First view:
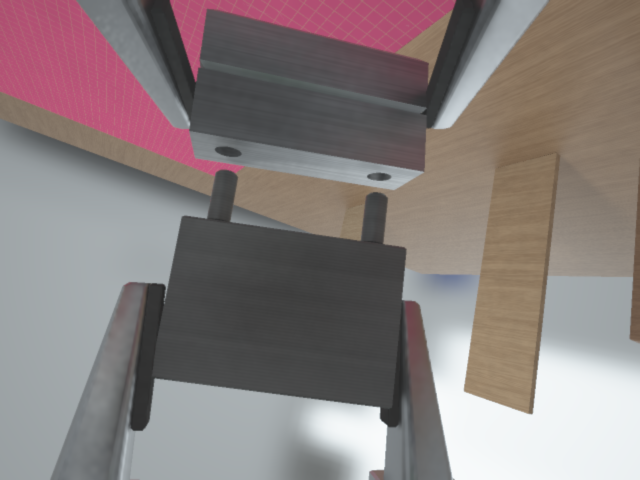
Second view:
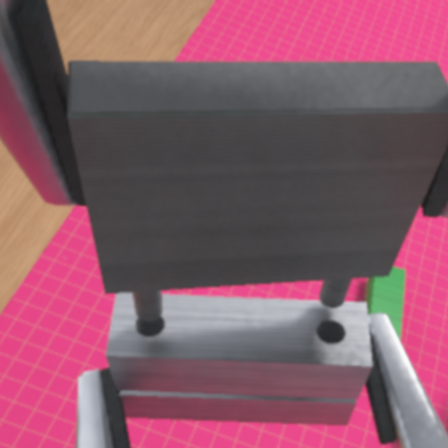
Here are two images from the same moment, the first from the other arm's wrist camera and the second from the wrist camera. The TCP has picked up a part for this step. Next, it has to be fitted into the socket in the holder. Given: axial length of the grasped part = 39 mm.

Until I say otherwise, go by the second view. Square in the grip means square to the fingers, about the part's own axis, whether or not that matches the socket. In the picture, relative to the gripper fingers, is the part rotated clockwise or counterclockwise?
It's rotated counterclockwise.
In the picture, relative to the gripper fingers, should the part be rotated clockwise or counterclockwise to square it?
It should be rotated clockwise.
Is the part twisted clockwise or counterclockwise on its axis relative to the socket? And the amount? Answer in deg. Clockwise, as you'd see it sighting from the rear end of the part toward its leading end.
10° counterclockwise
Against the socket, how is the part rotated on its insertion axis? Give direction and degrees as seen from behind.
Anticlockwise 10°
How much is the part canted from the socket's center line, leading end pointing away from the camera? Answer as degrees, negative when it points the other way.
0
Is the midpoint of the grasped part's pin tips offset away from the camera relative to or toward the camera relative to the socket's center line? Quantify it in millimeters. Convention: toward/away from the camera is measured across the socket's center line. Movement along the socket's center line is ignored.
2 mm away
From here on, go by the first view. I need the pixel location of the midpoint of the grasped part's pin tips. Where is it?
[302, 183]
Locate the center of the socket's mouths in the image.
[307, 164]
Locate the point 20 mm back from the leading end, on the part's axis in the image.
[288, 283]
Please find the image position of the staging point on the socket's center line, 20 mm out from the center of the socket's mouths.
[297, 267]
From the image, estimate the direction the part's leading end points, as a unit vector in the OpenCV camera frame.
[0.13, -0.98, 0.17]
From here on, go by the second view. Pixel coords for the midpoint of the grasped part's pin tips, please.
[242, 305]
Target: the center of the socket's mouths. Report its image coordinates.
[241, 328]
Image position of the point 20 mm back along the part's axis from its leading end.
[253, 216]
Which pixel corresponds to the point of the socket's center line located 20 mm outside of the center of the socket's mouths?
[243, 244]
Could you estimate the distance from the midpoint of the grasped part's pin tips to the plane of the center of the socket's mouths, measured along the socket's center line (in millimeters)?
3
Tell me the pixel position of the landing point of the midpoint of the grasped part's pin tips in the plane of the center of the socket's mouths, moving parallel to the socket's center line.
[242, 316]
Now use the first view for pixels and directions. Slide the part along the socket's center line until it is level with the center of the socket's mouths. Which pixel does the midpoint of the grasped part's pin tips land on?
[304, 168]
